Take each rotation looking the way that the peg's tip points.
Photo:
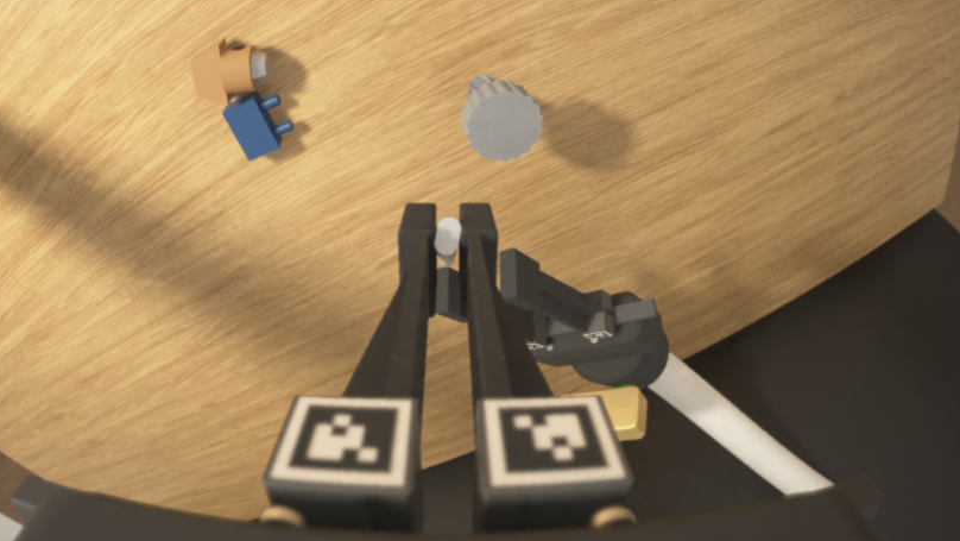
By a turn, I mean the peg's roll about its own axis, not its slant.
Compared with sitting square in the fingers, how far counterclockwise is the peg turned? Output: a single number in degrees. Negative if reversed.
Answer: -9
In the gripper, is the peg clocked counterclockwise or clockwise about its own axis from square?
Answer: clockwise
